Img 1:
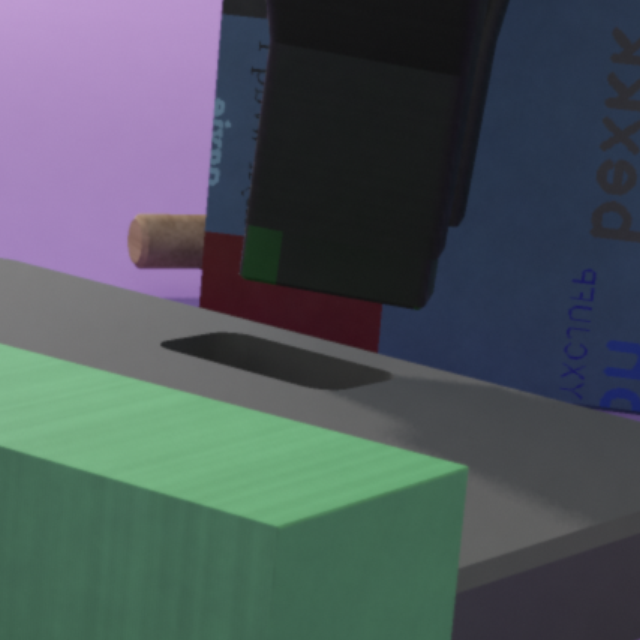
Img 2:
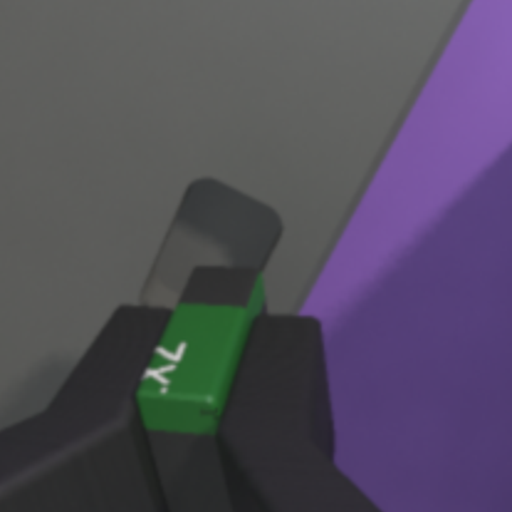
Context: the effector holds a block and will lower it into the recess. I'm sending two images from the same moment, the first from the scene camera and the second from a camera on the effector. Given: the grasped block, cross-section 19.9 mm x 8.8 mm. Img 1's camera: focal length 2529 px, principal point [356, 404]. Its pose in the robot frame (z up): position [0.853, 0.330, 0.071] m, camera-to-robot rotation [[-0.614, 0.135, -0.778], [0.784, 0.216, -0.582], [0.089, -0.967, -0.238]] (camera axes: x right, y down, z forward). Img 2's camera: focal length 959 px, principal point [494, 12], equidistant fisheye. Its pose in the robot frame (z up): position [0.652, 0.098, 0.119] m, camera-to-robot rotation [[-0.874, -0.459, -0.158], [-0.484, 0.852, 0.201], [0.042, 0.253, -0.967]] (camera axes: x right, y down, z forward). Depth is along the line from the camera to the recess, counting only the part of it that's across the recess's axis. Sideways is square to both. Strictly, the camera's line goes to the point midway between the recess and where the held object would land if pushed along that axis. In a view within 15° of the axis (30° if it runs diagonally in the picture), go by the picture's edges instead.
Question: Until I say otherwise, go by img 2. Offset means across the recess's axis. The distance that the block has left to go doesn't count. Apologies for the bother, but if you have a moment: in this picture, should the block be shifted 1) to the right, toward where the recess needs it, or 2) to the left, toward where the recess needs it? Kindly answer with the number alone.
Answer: 2
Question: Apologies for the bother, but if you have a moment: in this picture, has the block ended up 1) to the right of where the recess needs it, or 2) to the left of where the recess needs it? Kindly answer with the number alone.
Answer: 1
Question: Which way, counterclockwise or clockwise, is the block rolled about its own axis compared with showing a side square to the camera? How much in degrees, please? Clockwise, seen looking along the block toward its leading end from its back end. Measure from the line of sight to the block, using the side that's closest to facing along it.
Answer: Counterclockwise, 23 degrees
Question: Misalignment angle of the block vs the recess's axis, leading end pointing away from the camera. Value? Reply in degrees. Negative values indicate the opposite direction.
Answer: -4
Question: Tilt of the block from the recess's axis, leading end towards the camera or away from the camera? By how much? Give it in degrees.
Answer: Towards, 4 degrees
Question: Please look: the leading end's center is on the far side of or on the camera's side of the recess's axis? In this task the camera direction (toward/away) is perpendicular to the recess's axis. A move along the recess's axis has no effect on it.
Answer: Far side
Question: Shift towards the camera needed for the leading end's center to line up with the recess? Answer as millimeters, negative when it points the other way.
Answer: 2
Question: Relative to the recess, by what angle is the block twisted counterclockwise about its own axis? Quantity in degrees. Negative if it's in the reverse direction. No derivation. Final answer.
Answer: 29
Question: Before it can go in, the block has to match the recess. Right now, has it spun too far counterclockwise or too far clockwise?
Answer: counterclockwise
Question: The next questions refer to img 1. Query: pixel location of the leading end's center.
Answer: [336, 287]
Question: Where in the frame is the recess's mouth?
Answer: [276, 360]
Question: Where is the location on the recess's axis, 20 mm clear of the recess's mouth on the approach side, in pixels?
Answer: [292, 171]
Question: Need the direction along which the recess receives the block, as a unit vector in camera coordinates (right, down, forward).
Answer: [-0.09, 0.97, 0.24]
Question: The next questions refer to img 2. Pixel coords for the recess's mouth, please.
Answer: [207, 266]
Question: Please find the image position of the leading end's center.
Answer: [237, 330]
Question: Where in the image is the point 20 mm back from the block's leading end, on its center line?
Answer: [200, 437]
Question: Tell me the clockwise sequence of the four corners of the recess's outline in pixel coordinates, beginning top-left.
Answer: [195, 168], [291, 216], [220, 354], [132, 310]
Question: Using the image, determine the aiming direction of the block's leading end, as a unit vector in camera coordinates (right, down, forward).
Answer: [-0.01, -0.31, 0.95]
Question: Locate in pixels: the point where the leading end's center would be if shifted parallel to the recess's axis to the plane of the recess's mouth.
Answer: [248, 299]
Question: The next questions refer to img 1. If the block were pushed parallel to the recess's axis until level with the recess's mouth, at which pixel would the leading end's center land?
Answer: [330, 356]
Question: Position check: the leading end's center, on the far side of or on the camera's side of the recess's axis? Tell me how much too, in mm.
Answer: Far side, 4 mm
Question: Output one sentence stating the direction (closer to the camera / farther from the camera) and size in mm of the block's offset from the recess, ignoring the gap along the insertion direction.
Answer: The block is 4 mm farther from the camera.
